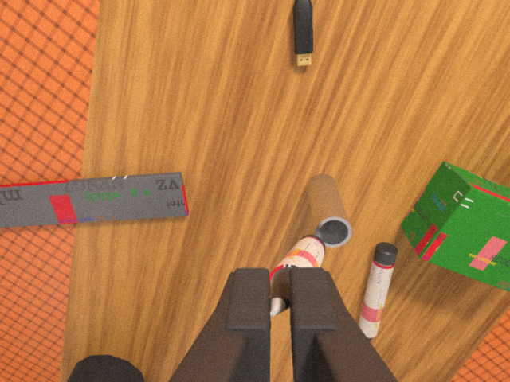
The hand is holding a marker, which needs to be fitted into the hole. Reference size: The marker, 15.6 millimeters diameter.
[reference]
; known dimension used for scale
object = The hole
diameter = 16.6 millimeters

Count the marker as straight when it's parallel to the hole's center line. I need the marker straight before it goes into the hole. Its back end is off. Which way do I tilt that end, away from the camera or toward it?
Away from the camera.

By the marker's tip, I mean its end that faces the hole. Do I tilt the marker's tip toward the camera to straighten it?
Yes.

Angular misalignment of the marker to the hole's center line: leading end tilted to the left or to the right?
Right

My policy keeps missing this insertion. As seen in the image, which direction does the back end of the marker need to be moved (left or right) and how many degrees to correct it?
Right, 5 degrees

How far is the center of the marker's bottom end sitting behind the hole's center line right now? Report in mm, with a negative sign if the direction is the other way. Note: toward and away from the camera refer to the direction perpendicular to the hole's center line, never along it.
+2

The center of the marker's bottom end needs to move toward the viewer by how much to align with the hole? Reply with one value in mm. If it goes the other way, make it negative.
+2
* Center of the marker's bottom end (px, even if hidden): [311, 248]
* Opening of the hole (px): [333, 232]
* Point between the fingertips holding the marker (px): [279, 297]
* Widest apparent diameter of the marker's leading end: 25 px
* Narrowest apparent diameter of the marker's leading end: 24 px
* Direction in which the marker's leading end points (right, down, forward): [0.24, -0.01, 0.97]
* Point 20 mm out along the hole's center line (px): [338, 253]
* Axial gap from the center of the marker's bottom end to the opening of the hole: 8 mm
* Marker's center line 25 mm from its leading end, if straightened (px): [316, 277]
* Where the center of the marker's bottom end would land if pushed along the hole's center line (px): [310, 239]
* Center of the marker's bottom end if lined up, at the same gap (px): [335, 240]
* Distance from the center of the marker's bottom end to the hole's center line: 14 mm
